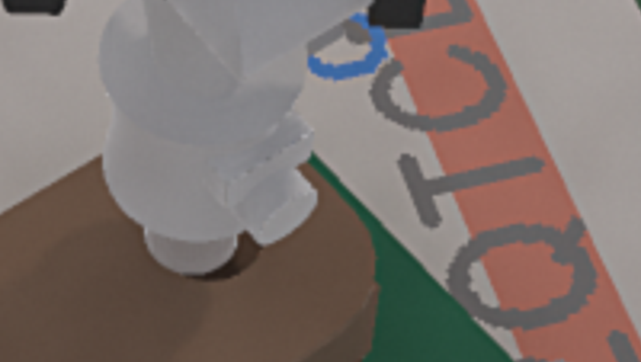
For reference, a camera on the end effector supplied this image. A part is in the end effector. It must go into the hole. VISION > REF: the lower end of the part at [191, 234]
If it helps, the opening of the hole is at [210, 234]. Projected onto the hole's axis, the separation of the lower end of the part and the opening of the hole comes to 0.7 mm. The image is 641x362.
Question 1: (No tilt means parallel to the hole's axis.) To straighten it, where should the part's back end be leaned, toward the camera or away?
It should be leaned away from the camera.
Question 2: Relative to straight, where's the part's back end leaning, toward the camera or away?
It's leaning toward the camera.
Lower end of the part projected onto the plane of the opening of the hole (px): [192, 237]
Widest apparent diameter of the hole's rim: 104 px
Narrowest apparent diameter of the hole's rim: 88 px
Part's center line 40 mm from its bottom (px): [204, 35]
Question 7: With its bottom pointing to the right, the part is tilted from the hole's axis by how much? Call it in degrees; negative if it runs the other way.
-3
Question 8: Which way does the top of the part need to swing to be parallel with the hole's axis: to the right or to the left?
Left
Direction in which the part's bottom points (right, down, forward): [-0.07, 0.55, 0.83]
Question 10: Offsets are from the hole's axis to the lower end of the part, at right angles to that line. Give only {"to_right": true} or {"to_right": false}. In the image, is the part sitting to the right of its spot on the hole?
{"to_right": false}
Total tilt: 6°
